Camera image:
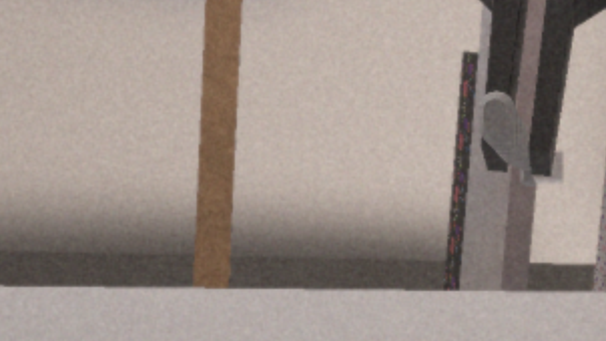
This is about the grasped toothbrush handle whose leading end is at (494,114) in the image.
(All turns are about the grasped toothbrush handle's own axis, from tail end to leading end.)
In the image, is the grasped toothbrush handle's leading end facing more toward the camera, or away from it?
Toward

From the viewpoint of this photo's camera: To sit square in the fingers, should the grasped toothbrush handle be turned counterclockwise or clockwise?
Clockwise
